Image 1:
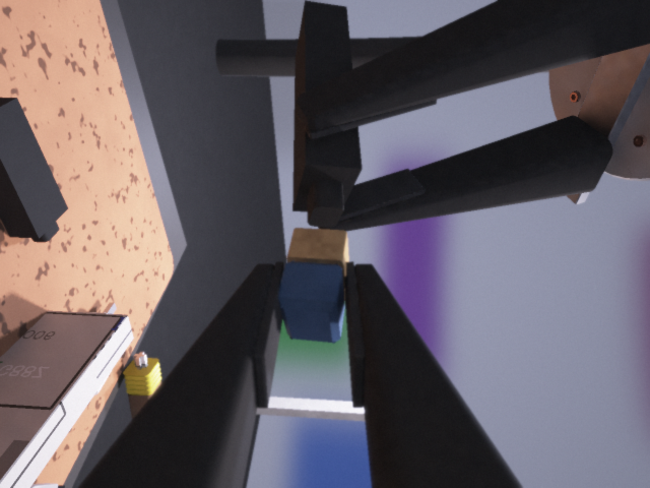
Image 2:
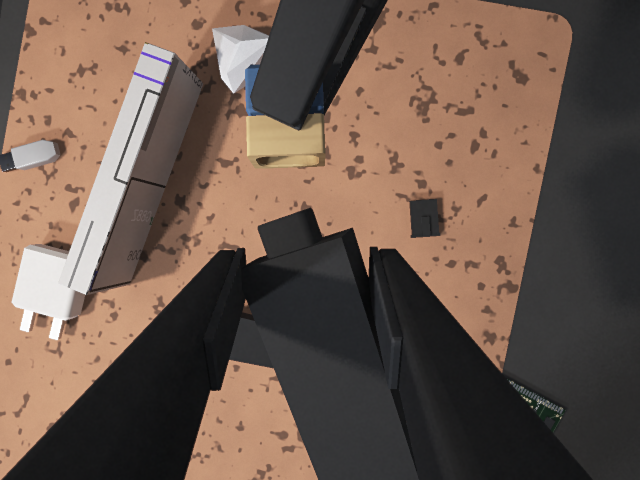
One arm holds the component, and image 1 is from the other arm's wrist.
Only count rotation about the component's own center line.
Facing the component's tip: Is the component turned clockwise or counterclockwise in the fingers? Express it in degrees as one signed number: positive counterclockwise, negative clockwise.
-14.7

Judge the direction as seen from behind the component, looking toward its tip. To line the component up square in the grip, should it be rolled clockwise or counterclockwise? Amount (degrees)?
14.7 deg clockwise
